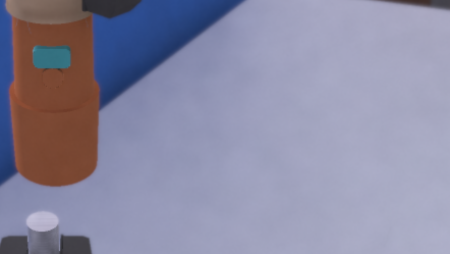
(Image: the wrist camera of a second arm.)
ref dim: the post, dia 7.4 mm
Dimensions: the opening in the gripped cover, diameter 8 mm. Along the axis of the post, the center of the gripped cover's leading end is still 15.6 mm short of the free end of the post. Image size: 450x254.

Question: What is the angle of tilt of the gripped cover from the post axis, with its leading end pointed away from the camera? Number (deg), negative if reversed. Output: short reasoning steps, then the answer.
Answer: If it were straight, the gripped cover would be seen about 57° from end-on
It's seen about 55° from end-on
Its back end leans 57 - 55 = 2° towards the camera, so its leading end points away from the camera
Answer: +2
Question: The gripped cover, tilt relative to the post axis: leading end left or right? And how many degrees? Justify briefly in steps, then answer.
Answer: Leading end at [56, 162]
30 mm back along its center line: [52, 20]
If it were straight, that would be at [52, 17]
The difference has a component of 0.3 px left
At about 5.68 px/mm, that's 0.3 / 5.68 = 0.1 mm
Its back end leans asin(0.1 / 30) = 0° that way
Answer: 0 deg
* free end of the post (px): [42, 221]
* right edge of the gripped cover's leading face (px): [97, 160]
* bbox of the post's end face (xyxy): [26, 211, 58, 231]
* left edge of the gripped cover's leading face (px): [15, 163]
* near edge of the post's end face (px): [42, 231]
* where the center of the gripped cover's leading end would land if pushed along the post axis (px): [58, 220]
